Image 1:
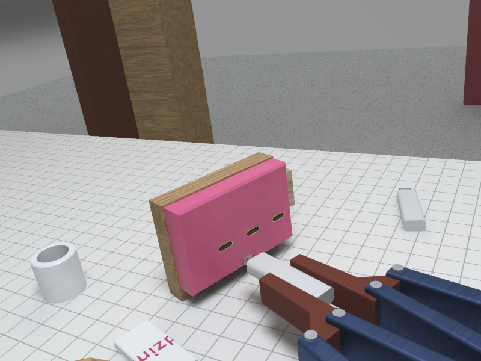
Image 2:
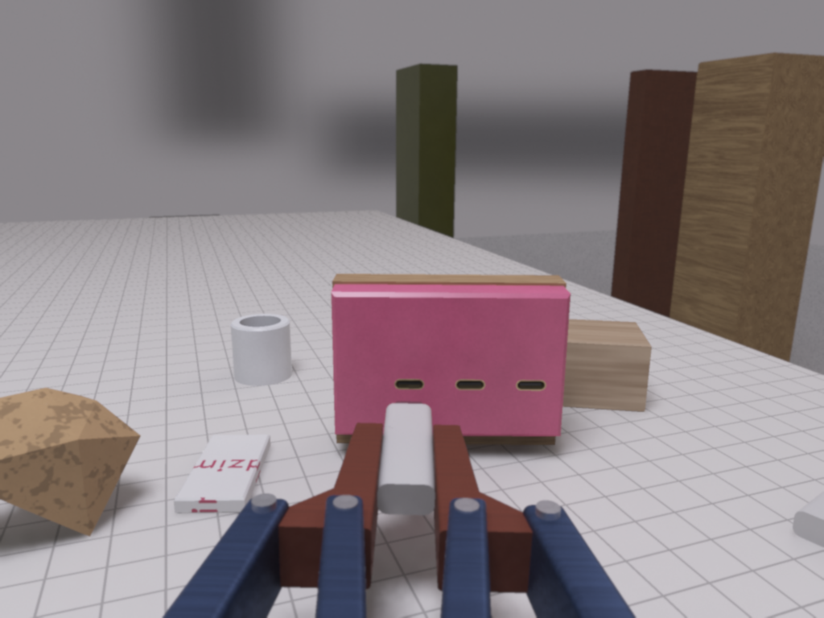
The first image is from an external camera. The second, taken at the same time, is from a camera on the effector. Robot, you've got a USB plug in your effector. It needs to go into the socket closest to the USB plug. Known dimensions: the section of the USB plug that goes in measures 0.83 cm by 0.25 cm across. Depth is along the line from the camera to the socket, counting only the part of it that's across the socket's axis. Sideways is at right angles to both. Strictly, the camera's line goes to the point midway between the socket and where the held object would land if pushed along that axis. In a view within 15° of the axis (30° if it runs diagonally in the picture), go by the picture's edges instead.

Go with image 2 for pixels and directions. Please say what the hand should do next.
It's lined up and straight, so push it straight in.
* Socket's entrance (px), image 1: (225, 246)
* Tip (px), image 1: (246, 257)
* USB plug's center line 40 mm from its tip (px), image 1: (308, 291)
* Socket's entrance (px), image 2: (409, 384)
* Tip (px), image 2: (409, 404)
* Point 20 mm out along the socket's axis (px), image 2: (408, 410)
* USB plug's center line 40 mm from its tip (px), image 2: (406, 477)
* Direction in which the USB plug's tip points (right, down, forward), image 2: [0.01, -0.27, 0.96]
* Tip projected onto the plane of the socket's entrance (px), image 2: (409, 384)
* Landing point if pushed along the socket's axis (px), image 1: (225, 246)

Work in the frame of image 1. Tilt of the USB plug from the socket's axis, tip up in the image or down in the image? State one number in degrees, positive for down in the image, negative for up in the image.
-1
